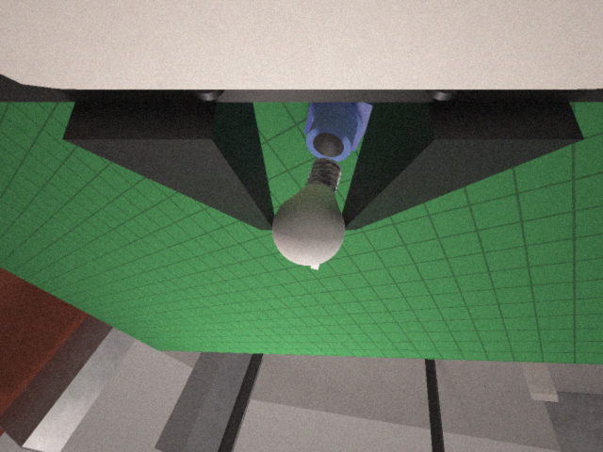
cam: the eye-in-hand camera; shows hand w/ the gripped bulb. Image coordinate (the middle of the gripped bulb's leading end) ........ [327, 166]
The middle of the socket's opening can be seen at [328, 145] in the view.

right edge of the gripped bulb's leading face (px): [340, 170]
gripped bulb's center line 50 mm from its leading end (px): [301, 251]
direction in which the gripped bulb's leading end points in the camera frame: [0.28, -0.90, 0.34]
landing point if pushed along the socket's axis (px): [334, 147]
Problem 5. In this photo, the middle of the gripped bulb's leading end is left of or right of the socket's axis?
right
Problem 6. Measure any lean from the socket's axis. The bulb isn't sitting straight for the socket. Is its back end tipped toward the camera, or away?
Away
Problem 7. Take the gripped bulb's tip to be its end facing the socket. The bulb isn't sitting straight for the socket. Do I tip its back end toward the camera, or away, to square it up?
Toward
